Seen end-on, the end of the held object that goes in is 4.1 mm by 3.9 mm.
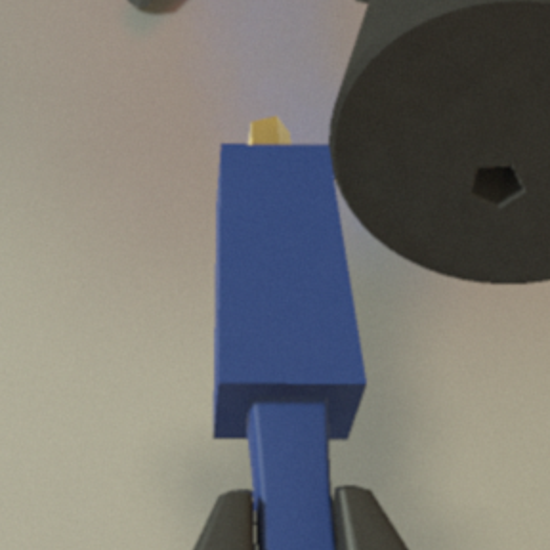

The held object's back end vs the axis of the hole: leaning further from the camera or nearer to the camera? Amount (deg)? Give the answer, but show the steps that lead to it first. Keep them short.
If it were straight, the held object would be seen about 39° from end-on
It's seen about 44° from end-on
Its back end leans 44 - 39 = 5° further from the camera, so its tip points nearer to the camera
=> further, 5 degrees
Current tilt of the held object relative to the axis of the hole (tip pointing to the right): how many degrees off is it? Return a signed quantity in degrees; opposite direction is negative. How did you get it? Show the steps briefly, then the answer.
Tip at x=267, y=131
30 mm back along its center line: x=285, y=393
If it were straight, that would be at x=179, y=360
The difference has a component of 107.4 px to the right
At about 12.15 px/mm, that's 107.4 / 12.15 = 8.8 mm
Its back end leans asin(8.8 / 30) = 17° that way, so its tip points to the left
=> -17
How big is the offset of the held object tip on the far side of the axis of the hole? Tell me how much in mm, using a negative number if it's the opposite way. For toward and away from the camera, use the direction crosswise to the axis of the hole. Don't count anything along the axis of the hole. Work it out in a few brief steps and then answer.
Tip at x=267, y=131, hole at x=496, y=186
Gap along the axis ≈ 0.8 mm
Pushed straight in, it lands at x=269, y=126
Its miss has a component of 4.9 px nearer to the camera
Scale that way ≈ 8.58 px/mm
Offset = 4.9 / 8.58 = 0.6 mm
=> -0.6
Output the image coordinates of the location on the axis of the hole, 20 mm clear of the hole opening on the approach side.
x=468, y=339
